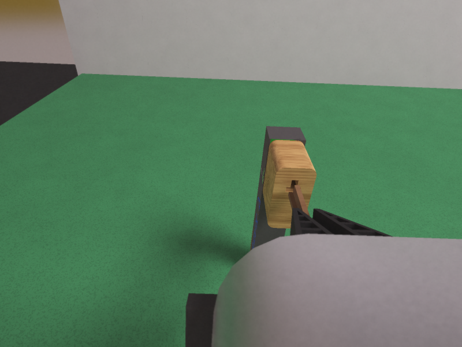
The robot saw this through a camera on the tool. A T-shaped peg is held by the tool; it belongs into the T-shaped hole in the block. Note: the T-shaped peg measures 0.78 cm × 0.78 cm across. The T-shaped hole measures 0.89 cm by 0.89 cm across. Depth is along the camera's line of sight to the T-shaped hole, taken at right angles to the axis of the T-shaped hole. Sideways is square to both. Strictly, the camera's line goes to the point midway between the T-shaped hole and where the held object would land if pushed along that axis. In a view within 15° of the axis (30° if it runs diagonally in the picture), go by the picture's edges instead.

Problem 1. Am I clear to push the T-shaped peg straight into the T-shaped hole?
Yes. It's lined up and straight, so guide it straight in.
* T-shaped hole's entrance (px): (293, 186)
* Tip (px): (295, 189)
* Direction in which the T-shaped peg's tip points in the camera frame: [0.01, -0.57, 0.82]
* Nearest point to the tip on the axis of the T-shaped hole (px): (294, 189)
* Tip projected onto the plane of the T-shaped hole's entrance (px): (294, 186)
